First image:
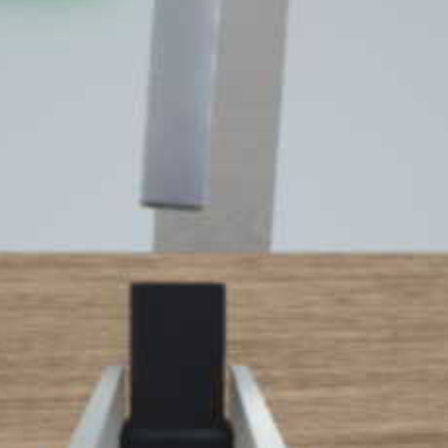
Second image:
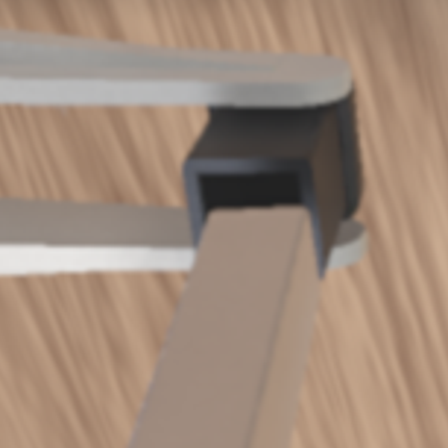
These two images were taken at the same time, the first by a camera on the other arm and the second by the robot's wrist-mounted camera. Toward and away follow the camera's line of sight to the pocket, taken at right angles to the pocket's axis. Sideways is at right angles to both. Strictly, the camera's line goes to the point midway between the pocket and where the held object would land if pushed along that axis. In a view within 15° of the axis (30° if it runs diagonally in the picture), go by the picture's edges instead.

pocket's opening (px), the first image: (177, 282)
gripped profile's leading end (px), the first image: (172, 206)
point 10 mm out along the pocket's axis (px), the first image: (178, 216)
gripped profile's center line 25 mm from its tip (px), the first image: (184, 42)
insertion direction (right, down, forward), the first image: [-0.01, 1.00, 0.07]
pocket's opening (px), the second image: (254, 222)
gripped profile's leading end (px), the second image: (265, 255)
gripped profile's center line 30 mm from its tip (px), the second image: (223, 413)
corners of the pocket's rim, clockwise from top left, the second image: (198, 175), (296, 173), (308, 267), (213, 269)
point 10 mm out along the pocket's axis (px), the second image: (238, 258)
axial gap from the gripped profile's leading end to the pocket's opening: 11.7 mm
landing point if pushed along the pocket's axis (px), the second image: (282, 213)
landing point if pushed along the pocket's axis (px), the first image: (172, 282)
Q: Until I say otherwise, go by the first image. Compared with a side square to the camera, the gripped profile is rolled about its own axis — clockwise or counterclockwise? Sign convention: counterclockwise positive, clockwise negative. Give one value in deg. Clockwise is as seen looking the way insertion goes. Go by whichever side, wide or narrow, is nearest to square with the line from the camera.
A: 0
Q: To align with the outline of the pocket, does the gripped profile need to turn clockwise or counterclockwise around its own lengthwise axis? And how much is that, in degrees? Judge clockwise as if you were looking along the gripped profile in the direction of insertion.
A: clockwise, 1°
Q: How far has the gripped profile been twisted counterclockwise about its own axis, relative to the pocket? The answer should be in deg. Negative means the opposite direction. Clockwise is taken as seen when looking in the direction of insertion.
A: 1
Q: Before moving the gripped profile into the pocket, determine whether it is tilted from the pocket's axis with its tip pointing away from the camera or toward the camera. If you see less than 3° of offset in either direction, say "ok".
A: ok
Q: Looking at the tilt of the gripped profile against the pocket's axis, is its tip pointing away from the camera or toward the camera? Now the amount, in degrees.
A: toward, 1°
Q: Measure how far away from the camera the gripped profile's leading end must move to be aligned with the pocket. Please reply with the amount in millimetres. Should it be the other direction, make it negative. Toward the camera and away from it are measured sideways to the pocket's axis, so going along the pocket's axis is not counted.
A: -3.2
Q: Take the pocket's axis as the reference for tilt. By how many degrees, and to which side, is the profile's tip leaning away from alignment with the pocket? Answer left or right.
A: 4 degrees, left
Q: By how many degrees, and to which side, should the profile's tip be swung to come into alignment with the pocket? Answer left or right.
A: 4 degrees, right
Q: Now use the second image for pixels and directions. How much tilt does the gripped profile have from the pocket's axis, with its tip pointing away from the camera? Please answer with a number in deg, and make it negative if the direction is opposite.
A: -3
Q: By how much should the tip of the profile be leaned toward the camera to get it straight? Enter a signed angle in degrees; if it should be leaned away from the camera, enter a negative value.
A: -3°
